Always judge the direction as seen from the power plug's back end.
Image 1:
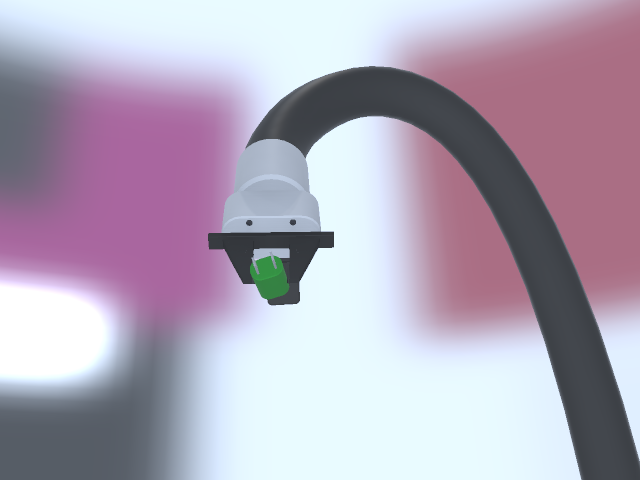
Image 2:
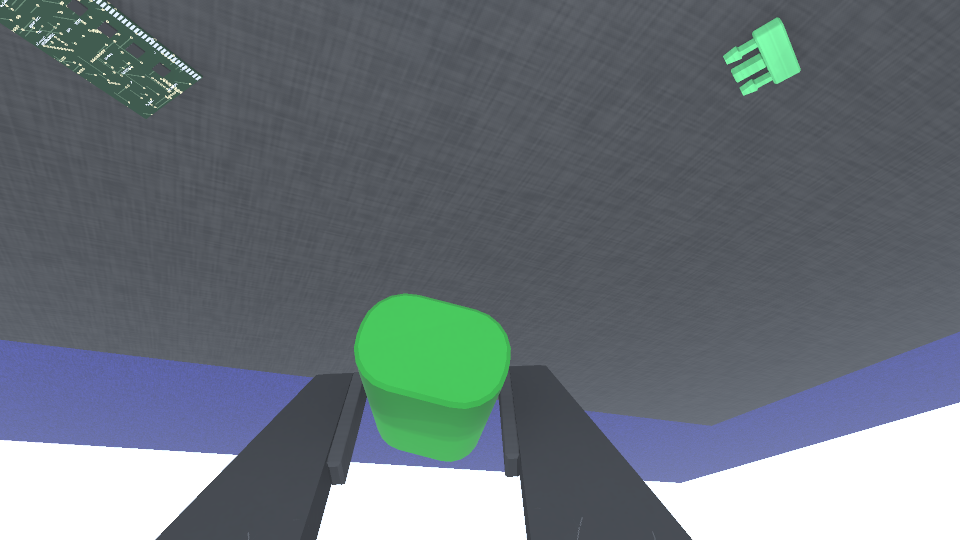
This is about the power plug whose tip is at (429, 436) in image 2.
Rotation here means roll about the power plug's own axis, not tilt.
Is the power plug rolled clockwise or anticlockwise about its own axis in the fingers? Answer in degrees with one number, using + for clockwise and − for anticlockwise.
16
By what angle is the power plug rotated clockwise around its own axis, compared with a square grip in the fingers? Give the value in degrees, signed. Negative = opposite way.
16
